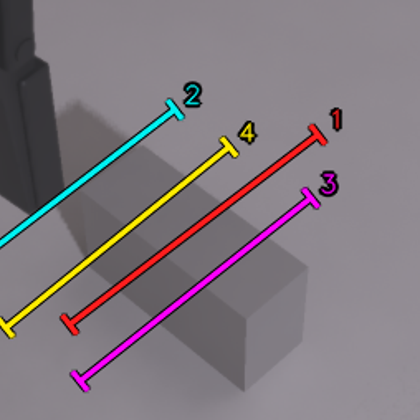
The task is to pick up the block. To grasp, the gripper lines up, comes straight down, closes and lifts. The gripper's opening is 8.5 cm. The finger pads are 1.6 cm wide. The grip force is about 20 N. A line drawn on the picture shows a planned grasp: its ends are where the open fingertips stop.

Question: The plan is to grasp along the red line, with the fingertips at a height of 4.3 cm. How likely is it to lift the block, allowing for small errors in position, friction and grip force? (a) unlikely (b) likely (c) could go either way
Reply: a
